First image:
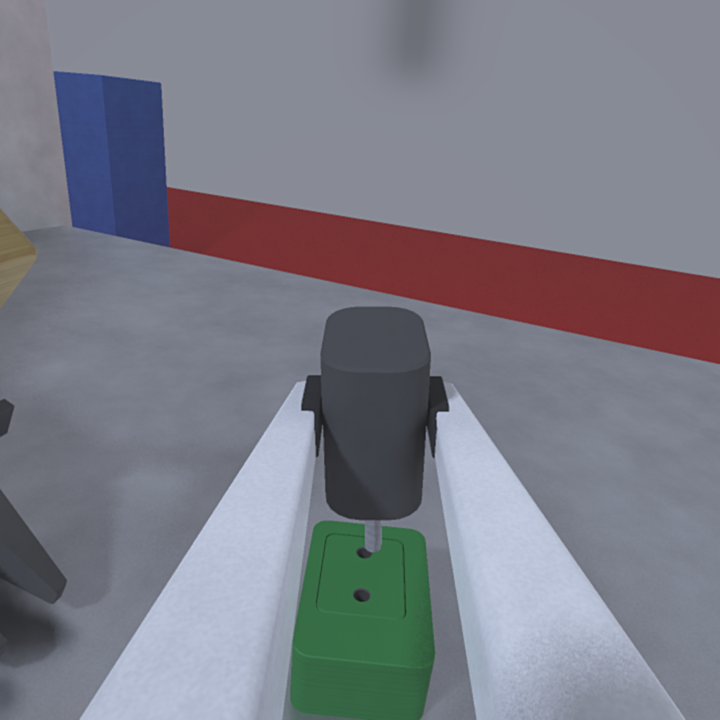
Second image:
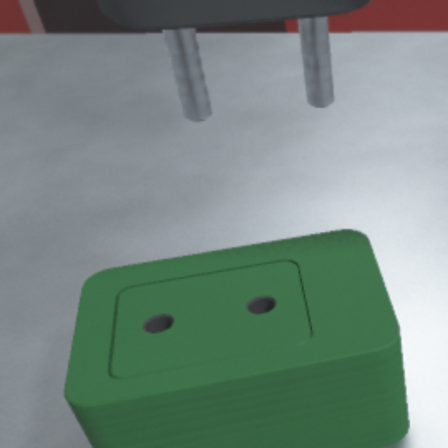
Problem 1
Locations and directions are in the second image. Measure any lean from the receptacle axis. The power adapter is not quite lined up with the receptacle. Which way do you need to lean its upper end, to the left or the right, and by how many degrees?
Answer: To the left, 2°
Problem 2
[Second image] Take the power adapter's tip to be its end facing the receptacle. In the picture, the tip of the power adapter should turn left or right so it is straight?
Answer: right
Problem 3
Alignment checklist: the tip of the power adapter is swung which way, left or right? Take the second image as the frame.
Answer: left
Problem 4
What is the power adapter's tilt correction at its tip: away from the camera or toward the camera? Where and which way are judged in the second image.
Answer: The tip needs 5° toward the camera.
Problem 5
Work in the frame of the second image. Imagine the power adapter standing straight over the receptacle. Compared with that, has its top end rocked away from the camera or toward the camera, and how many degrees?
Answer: Toward the camera, 5 degrees.
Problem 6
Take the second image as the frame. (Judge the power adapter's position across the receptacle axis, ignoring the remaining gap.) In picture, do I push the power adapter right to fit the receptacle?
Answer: No
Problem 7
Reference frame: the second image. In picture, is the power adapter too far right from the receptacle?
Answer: Yes
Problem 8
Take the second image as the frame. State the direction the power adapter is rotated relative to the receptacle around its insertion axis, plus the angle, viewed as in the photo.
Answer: counterclockwise, 2°
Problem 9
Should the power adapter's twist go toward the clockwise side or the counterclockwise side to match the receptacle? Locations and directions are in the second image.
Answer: clockwise
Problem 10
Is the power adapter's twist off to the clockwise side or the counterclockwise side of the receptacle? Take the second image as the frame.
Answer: counterclockwise
